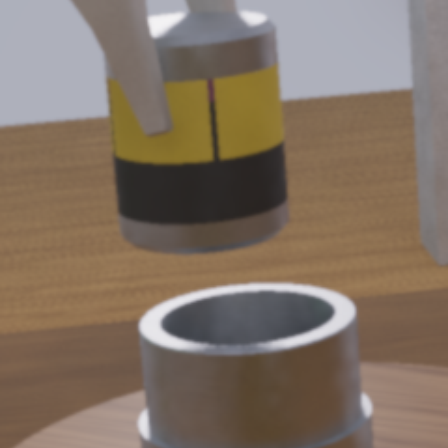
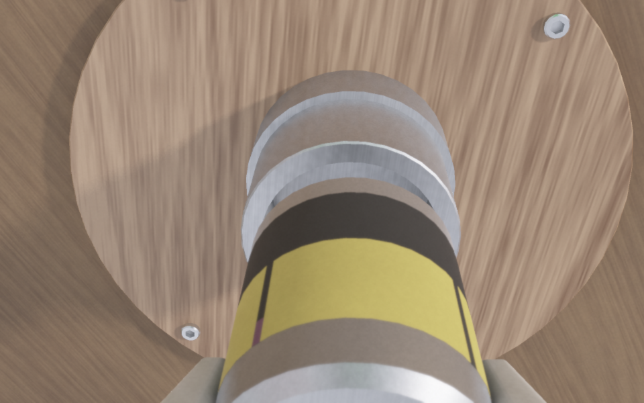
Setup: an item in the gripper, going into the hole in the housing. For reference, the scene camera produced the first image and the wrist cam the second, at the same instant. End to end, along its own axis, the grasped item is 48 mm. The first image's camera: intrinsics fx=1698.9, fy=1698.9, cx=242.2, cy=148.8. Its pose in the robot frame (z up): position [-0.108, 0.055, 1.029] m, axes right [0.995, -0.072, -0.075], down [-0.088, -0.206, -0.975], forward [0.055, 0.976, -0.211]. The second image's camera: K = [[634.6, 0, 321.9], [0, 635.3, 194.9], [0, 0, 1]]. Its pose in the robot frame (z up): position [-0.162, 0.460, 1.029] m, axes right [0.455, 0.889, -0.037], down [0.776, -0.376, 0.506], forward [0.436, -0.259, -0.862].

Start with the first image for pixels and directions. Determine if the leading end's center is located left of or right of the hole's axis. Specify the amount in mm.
8.0 mm left
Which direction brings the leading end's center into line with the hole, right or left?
Right
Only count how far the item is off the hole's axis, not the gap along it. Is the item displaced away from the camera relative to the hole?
Yes
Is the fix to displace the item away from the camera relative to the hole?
No
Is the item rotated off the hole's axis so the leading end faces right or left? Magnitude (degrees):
0°
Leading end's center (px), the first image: [205, 233]
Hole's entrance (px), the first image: [247, 316]
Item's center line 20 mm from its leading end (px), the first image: [198, 147]
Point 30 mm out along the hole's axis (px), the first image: [237, 188]
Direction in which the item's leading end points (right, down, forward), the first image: [0.07, 0.97, 0.21]
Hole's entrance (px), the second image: [349, 241]
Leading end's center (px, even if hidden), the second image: [352, 260]
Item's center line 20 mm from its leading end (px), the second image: [352, 331]
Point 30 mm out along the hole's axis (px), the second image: [350, 333]
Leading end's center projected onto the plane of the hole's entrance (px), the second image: [351, 207]
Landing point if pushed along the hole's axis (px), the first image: [212, 313]
